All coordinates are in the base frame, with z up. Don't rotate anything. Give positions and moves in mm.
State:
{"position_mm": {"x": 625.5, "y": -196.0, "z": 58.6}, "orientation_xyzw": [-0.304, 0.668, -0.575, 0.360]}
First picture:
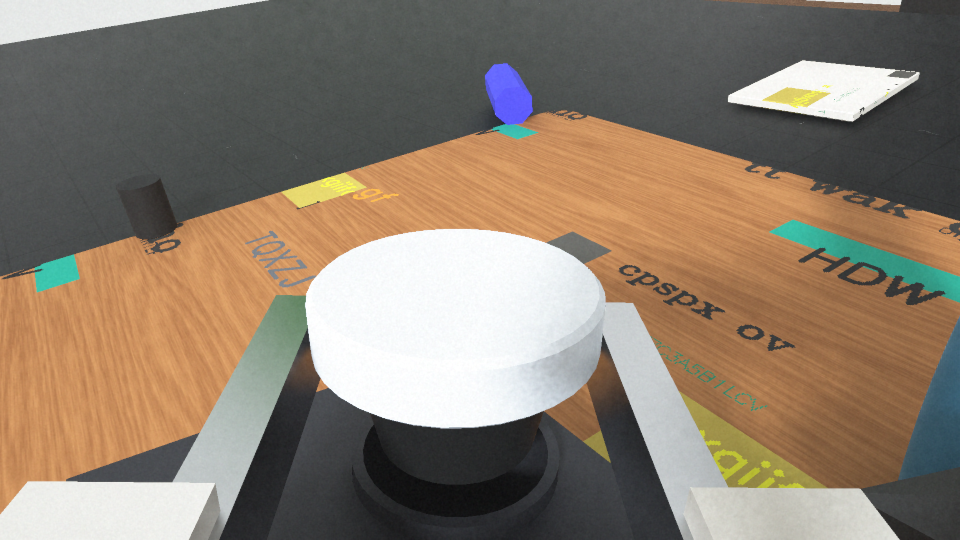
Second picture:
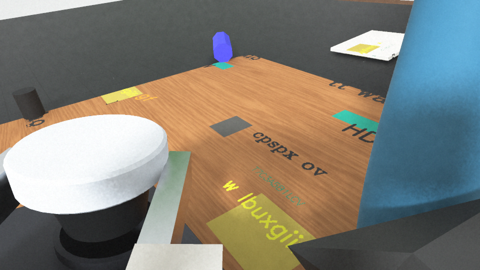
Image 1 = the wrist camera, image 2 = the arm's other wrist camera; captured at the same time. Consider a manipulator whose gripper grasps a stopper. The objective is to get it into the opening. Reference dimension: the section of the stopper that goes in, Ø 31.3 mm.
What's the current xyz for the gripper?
{"x": 625.5, "y": -196.0, "z": 58.6}

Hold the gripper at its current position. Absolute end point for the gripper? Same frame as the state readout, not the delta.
{"x": 625.5, "y": -196.0, "z": 58.6}
